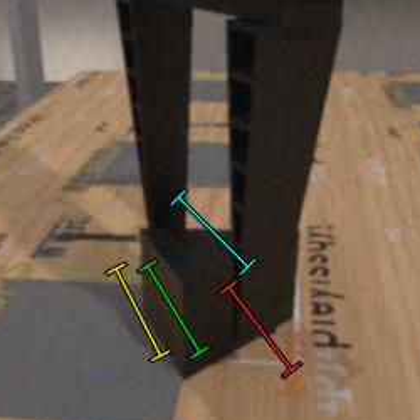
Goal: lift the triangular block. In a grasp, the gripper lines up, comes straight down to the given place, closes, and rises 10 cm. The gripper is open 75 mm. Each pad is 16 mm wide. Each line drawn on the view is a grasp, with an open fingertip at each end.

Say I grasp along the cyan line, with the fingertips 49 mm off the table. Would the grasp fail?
Yes
